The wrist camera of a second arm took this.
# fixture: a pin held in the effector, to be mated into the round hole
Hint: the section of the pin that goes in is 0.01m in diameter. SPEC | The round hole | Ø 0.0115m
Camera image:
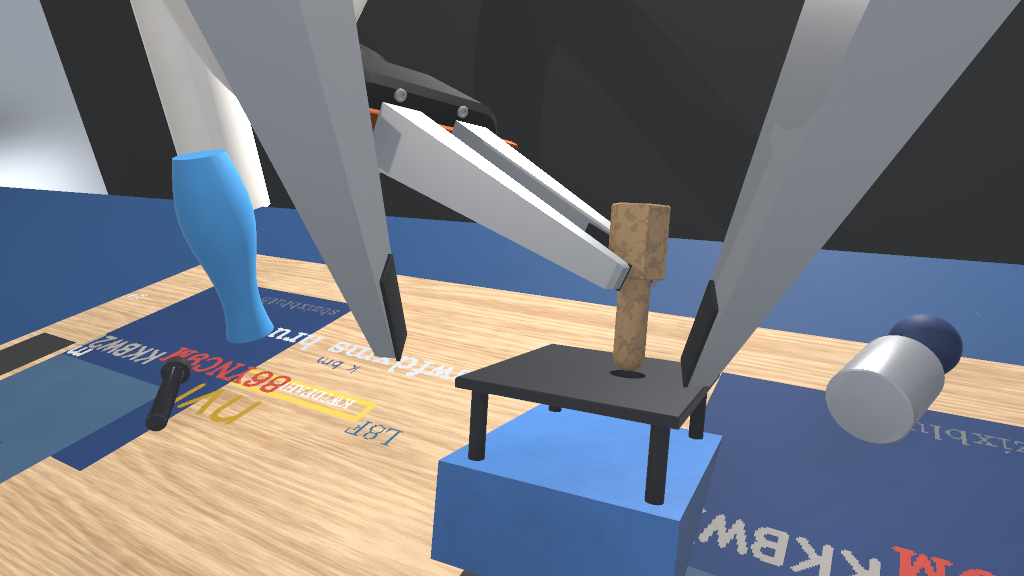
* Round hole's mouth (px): (627, 374)
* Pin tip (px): (627, 370)
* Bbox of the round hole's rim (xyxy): [609, 370, 645, 378]
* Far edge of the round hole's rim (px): (627, 370)
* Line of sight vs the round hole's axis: 78°
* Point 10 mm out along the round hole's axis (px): (630, 343)
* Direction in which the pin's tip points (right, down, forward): [-0.06, 0.99, 0.09]
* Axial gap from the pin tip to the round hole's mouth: 1.2 mm
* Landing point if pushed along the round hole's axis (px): (627, 374)
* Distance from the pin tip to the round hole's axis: 0.2 mm
